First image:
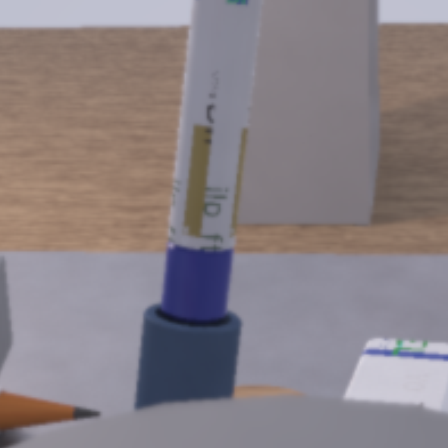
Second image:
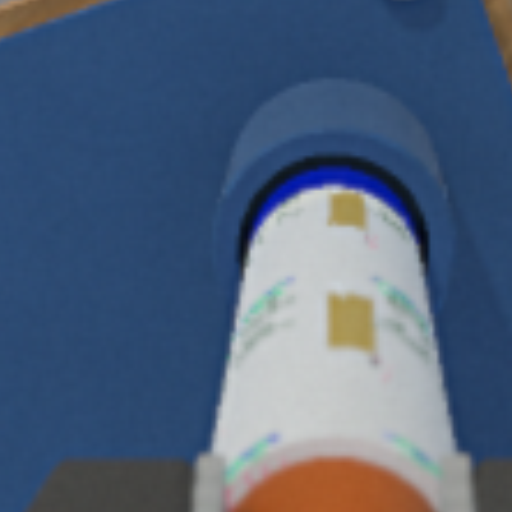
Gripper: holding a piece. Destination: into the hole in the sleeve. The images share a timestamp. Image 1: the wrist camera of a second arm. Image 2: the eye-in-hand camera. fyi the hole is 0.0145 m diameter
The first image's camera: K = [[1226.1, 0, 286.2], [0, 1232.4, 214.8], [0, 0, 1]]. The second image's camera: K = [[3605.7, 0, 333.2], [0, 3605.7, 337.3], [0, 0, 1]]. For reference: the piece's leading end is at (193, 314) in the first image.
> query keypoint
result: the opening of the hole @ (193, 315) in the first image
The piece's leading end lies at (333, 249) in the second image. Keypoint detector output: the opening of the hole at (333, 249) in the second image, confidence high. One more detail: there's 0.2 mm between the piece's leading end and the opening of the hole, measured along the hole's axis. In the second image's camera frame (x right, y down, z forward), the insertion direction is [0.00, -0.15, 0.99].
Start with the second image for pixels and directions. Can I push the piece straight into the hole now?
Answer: Yes. It's lined up and straight, so guide it straight in.
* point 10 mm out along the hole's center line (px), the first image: (198, 264)
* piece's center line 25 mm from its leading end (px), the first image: (207, 184)
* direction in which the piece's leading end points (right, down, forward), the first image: [-0.12, 0.97, 0.20]
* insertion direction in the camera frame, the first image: [-0.12, 0.97, 0.20]
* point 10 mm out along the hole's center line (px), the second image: (333, 266)
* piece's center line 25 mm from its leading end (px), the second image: (333, 295)
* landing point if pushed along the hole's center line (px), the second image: (333, 249)
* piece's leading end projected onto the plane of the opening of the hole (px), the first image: (193, 315)
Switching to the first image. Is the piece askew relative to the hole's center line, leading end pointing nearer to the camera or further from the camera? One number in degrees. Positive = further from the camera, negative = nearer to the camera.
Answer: 0.0
